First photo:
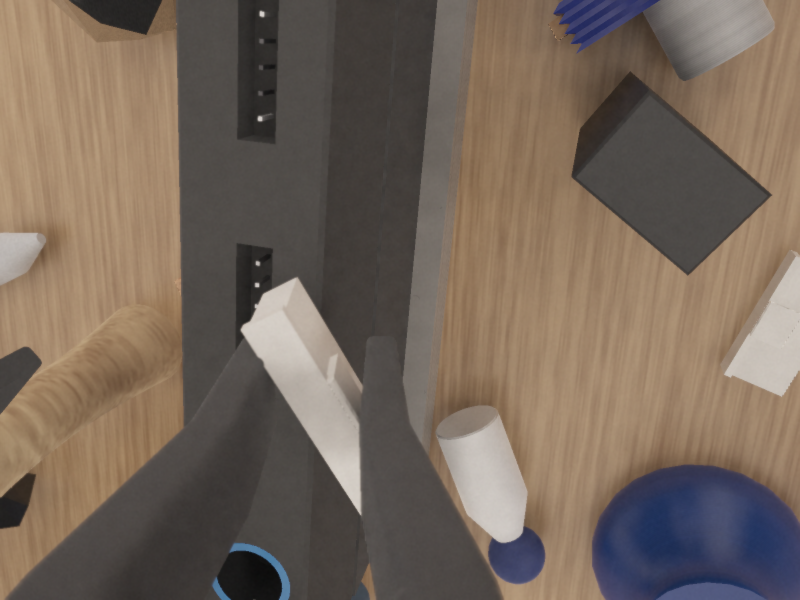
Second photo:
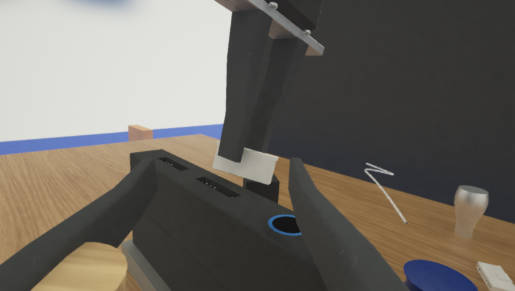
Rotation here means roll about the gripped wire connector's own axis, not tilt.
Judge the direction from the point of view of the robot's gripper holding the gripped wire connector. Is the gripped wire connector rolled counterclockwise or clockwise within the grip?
Counterclockwise
